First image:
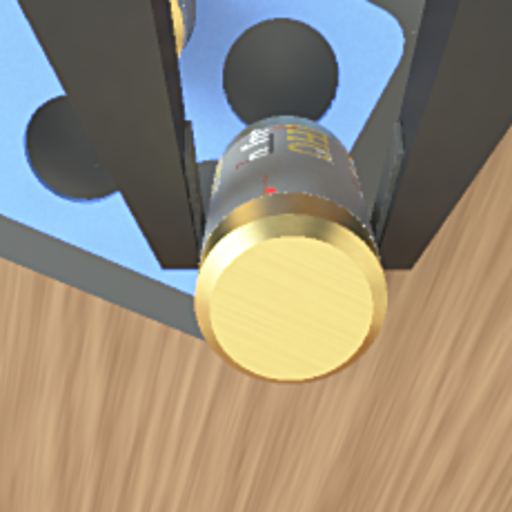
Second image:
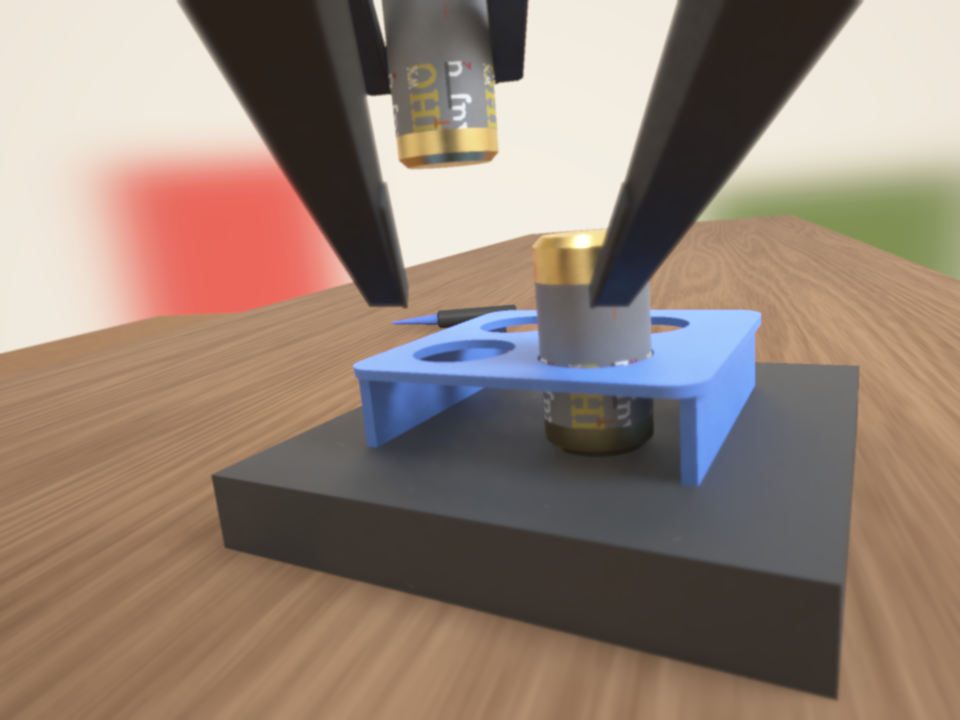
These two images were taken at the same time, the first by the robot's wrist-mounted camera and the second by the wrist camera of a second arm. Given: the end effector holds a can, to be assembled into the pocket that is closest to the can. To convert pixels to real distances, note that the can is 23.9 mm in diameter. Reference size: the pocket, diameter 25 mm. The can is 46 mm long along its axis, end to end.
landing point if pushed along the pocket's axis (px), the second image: (466, 344)
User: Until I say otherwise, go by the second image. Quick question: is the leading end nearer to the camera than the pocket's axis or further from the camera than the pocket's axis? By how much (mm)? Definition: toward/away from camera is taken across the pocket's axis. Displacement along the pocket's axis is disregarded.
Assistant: further, 7 mm
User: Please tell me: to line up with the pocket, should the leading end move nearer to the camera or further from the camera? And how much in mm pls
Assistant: nearer, 7 mm
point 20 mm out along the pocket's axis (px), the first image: (282, 104)
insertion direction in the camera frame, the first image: [0.00, -0.50, 0.86]
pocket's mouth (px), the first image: (280, 79)
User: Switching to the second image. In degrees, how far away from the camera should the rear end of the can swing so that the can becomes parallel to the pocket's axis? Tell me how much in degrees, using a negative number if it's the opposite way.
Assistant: 0.1
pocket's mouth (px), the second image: (464, 350)
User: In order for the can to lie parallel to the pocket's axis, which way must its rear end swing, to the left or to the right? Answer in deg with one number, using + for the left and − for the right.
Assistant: 0.2
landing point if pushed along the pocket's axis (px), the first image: (280, 113)
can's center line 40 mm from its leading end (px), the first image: (290, 289)
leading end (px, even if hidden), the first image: (285, 182)
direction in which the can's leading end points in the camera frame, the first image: [0.01, -0.50, 0.86]
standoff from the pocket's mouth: 44 mm
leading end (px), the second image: (449, 165)
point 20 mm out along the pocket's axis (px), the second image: (456, 267)
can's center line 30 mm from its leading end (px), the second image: (437, 29)
